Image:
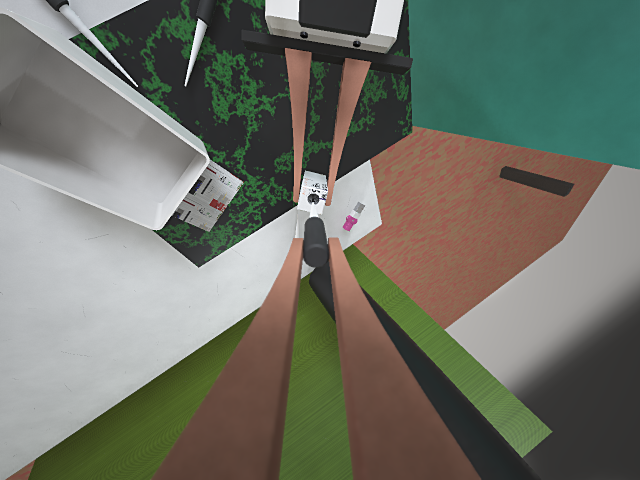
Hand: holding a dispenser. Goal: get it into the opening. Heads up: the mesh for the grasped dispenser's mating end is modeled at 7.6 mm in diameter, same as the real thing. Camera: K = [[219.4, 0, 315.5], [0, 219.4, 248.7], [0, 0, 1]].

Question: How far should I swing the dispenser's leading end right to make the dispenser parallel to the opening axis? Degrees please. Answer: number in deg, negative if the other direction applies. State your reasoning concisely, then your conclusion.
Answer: Leading end at (312, 203)
50 mm back along its center line: (314, 223)
If it were straight, that would be at (311, 229)
The difference has a component of 2.3 px right
At about 1.64 px/mm, that's 2.3 / 1.64 = 1.4 mm
Its tail end leans asin(1.4 / 50) = 2° that way, so its leading end points left
Answer: +2
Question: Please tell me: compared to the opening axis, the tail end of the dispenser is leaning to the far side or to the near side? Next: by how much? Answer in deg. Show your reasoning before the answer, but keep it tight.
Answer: If it were straight, the dispenser would be seen about 19° from end-on
It's seen about 14° from end-on
Its tail end leans 19 - 14 = 5° to the near side, so its leading end points to the far side
Answer: Near side, 5°
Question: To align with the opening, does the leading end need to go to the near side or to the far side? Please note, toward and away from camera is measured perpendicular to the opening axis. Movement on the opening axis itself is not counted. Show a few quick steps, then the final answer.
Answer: Leading end at (312, 203), opening at (313, 199)
Gap along the axis ≈ 1.0 mm
Pushed straight in, it lands at (312, 202)
Its miss has a component of 3.5 px to the far side
Scale that way ≈ 1.2 px/mm
Offset = 3.5 / 1.2 = 2.9 mm
Answer: Near side
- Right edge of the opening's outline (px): (319, 199)
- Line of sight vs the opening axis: 18°
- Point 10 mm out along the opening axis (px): (313, 203)
